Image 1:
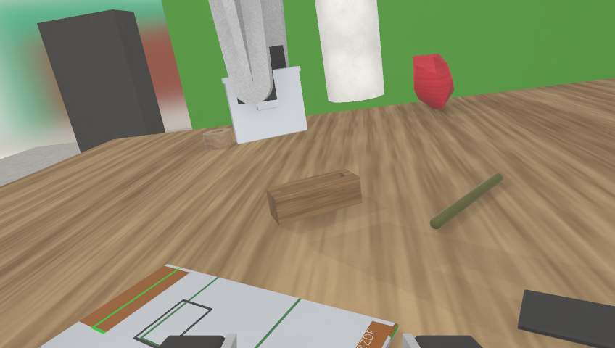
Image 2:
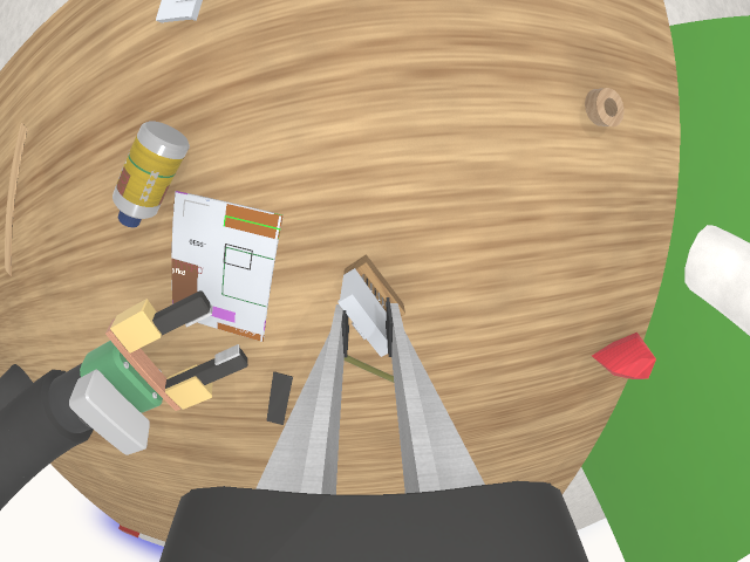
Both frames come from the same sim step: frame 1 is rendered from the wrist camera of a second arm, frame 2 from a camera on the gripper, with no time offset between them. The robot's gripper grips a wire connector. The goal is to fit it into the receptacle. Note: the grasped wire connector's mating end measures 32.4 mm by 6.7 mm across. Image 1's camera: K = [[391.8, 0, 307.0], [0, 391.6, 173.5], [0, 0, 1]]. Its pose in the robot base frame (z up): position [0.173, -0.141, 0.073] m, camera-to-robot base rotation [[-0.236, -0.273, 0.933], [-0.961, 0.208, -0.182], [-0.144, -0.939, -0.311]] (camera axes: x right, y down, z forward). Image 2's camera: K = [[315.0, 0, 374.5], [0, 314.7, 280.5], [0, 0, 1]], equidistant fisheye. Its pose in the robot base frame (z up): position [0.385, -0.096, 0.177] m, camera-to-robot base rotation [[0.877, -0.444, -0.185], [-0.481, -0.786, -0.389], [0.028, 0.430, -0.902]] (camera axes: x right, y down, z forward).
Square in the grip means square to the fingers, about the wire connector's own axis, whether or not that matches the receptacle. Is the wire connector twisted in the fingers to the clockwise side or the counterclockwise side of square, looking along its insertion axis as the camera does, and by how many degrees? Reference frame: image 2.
the counterclockwise side, 32 degrees
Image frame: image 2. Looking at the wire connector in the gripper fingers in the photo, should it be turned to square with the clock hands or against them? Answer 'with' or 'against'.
with
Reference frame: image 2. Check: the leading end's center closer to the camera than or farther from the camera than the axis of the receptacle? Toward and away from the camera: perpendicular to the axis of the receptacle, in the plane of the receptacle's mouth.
Closer
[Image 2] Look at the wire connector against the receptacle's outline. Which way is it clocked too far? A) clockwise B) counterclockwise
A
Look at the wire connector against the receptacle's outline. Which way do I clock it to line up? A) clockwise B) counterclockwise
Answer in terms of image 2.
B
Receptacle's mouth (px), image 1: (312, 182)
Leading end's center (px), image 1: (272, 135)
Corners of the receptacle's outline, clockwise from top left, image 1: (277, 188), (340, 172), (346, 175), (281, 192)
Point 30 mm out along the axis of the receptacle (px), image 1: (302, 120)
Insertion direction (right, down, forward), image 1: [0.14, 0.94, 0.31]
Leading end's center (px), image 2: (367, 296)
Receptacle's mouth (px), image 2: (375, 296)
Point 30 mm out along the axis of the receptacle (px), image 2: (377, 324)
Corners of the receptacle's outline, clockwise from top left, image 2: (354, 279), (364, 273), (395, 312), (385, 318)
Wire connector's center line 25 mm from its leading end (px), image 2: (367, 323)
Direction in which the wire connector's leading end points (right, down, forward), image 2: [-0.03, -0.43, 0.90]
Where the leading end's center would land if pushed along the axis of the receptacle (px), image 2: (366, 275)
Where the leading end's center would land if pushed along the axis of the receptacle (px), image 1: (281, 187)
